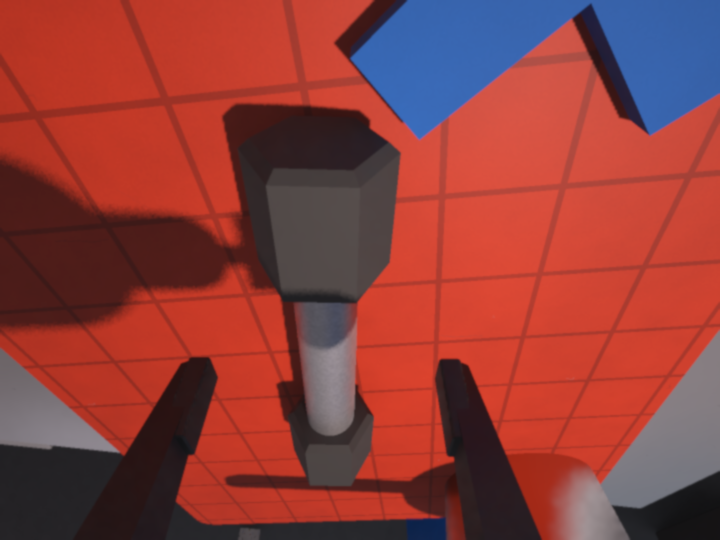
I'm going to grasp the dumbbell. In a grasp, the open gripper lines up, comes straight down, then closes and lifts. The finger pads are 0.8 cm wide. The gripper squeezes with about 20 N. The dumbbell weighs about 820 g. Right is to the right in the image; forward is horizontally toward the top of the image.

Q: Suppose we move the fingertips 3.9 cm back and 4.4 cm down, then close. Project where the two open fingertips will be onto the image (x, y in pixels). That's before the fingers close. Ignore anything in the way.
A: [261, 336] and [411, 337]

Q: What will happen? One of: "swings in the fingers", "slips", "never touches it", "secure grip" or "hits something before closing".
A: secure grip
